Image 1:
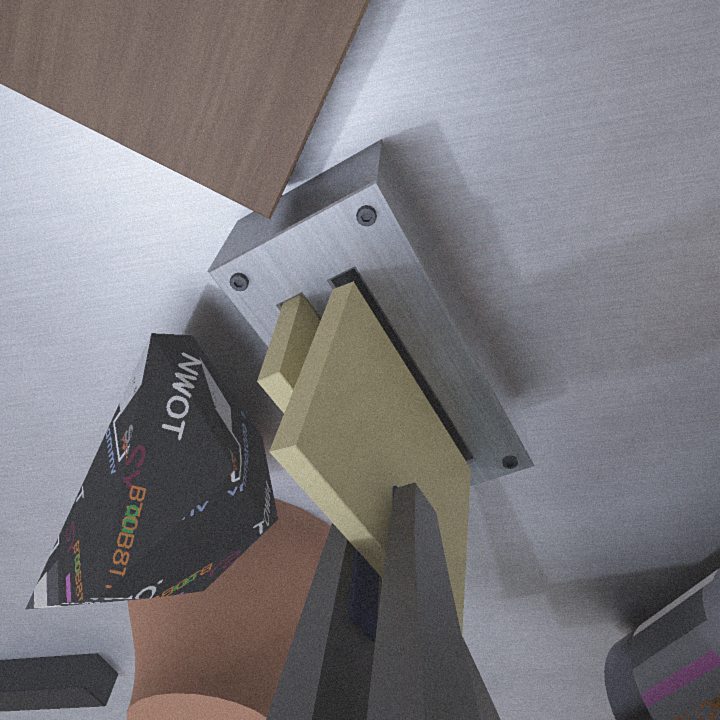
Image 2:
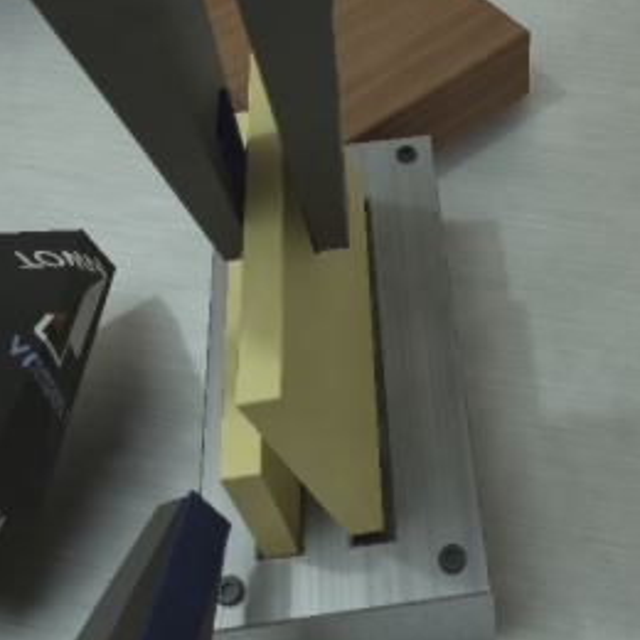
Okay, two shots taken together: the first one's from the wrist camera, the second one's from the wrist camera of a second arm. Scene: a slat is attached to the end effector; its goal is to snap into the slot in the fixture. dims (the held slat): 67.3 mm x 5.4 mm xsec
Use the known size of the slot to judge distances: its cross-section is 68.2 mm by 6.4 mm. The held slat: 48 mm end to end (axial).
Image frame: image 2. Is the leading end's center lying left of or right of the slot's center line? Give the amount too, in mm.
0.2 mm left
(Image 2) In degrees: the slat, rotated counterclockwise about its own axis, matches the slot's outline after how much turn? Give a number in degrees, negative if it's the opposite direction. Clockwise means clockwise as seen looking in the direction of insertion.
1
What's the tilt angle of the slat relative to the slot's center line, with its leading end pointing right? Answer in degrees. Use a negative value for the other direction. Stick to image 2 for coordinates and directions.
9
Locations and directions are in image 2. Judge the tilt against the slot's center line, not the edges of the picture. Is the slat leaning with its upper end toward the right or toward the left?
Its upper end is leaning toward the left.
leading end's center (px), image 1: [409, 388]
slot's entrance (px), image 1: [409, 380]
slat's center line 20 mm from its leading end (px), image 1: [399, 449]
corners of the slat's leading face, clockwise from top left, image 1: [333, 288], [353, 281], [471, 468], [453, 472]
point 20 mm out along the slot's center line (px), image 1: [410, 434]
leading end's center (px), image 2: [357, 340]
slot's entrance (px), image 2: [360, 348]
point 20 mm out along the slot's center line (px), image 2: [345, 287]
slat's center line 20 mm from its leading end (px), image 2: [323, 280]
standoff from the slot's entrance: 3.3 mm
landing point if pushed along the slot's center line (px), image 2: [359, 349]
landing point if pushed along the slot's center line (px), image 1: [409, 380]
